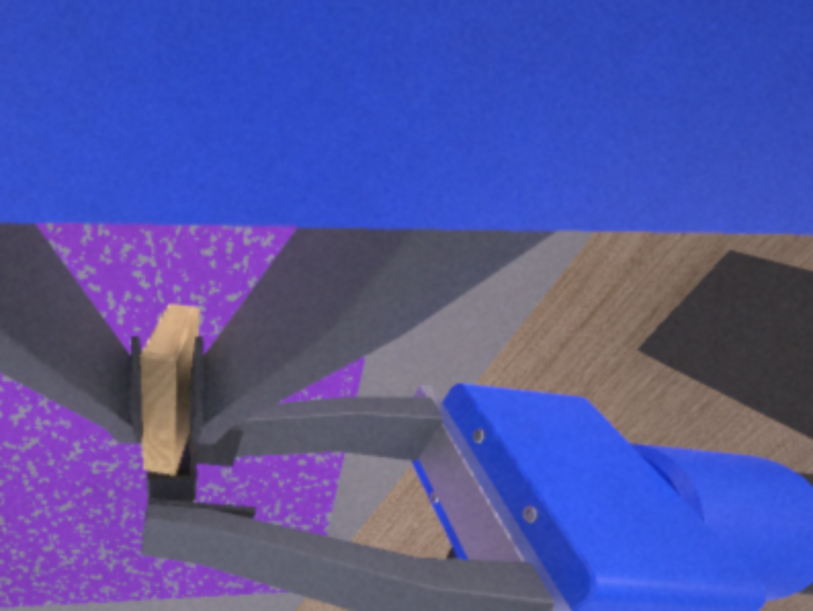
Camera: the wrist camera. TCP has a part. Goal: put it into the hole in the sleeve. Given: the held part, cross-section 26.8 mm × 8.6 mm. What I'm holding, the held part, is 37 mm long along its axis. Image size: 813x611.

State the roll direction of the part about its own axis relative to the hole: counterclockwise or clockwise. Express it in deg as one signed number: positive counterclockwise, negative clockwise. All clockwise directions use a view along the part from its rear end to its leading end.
-14

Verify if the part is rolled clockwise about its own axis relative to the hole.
yes

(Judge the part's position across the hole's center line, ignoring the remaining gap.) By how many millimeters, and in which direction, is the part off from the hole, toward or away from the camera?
4 mm toward the camera

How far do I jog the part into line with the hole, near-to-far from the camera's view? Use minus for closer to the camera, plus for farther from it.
+4 mm

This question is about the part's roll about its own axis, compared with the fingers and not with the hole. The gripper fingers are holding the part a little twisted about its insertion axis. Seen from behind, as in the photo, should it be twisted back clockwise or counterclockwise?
Counterclockwise

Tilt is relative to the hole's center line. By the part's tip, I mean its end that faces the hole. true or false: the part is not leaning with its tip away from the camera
true

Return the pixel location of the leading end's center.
(170, 443)

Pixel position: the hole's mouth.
(171, 439)

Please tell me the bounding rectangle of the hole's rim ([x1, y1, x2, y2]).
[153, 408, 190, 475]

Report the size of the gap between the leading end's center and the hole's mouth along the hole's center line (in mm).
2

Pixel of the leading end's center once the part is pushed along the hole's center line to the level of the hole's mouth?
(170, 448)
